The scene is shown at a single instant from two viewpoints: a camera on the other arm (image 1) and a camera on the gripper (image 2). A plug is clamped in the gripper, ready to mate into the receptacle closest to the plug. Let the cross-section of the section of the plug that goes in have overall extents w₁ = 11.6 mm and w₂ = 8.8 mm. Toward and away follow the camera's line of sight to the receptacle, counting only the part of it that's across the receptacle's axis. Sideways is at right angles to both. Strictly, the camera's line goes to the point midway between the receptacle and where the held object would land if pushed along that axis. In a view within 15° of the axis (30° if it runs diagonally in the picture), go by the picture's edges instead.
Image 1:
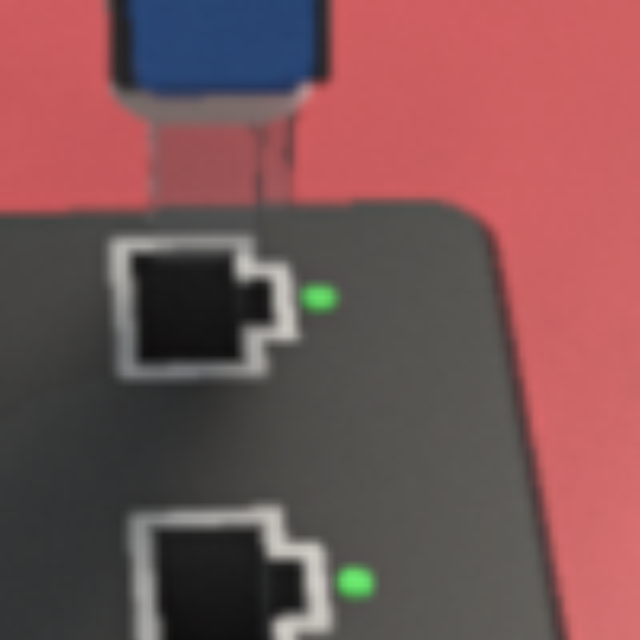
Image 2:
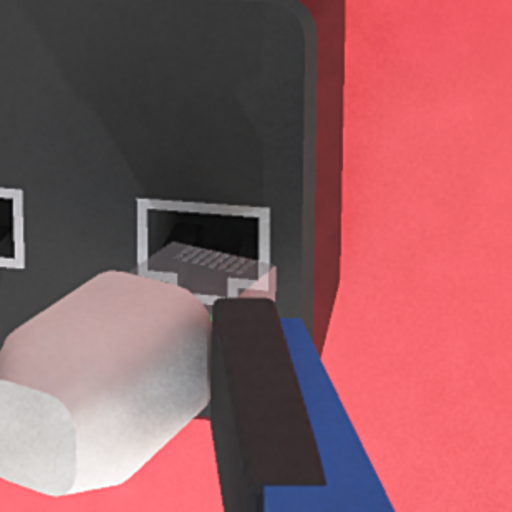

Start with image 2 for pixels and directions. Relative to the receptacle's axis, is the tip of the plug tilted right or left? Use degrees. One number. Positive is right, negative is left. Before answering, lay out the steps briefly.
Tip at (223, 282)
30 mm back along its center line: (61, 410)
If it were straight, that would be at (157, 428)
The difference has a component of 94.9 px left
At about 12.36 px/mm, that's 94.9 / 12.36 = 7.7 mm
Its rear end leans asin(7.7 / 30) = 15° that way, so its tip points right
Answer: +15
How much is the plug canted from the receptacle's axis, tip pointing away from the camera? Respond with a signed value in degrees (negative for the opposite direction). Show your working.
Tip at (223, 282)
30 mm back along its center line: (61, 410)
If it were straight, that would be at (157, 428)
The difference has a component of 38.7 px away from the camera
At about 10.72 px/mm, that's 38.7 / 10.72 = 3.6 mm
Its rear end leans asin(3.6 / 30) = 7° that way, so its tip points toward the camera
Answer: -7
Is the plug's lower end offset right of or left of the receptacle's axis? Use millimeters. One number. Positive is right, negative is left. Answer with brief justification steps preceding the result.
Tip at (223, 282), receptacle at (202, 244)
Gap along the axis ≈ 7.0 mm
Pushed straight in, it lands at (235, 257)
Its miss has a component of 35.4 px right
Scale that way ≈ 9.51 px/mm
Offset = 35.4 / 9.51 = 3.7 mm
Answer: +3.7
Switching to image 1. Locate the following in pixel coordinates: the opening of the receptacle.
(186, 306)
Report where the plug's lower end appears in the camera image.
(202, 186)
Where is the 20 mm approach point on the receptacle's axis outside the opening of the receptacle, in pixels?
(187, 54)
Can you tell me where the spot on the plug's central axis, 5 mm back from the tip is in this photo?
(204, 139)
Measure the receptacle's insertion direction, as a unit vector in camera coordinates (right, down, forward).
[-0.02, 0.79, 0.61]
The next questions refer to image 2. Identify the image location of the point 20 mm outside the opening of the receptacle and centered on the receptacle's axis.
(161, 322)
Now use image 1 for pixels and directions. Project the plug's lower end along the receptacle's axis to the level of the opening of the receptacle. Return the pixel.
(201, 271)
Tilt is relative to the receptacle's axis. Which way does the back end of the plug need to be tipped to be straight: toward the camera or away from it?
The back end needs to be tipped away from the camera.
